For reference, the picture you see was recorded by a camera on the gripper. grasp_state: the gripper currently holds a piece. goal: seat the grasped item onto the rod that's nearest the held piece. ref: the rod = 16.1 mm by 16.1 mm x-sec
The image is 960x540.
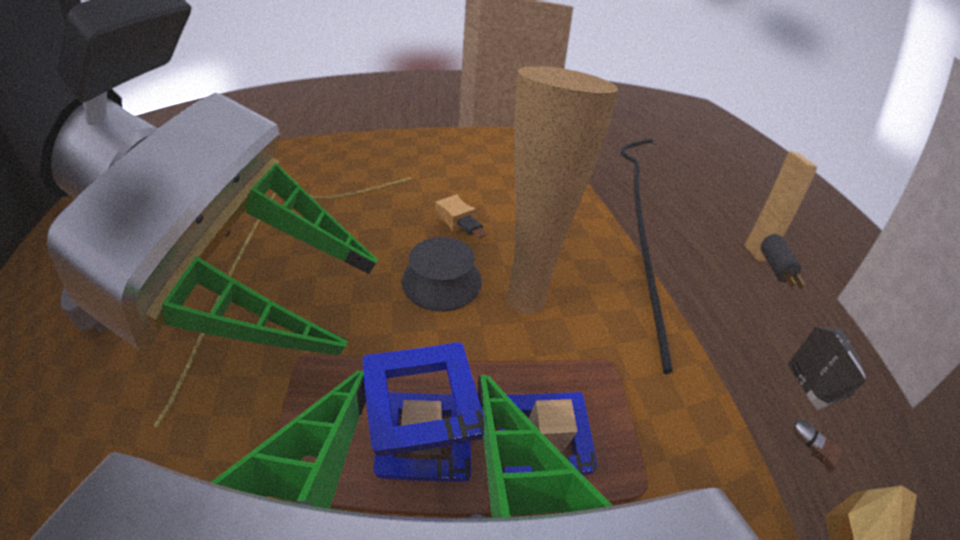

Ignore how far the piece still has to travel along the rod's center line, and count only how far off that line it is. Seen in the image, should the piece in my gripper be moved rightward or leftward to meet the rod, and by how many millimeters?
Leftward, 1.0 mm
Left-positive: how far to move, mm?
1.0 mm
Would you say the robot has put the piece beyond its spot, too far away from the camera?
Yes
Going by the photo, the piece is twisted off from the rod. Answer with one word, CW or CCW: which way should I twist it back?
CW
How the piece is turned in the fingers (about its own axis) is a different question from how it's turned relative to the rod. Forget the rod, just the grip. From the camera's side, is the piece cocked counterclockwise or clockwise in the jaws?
counterclockwise
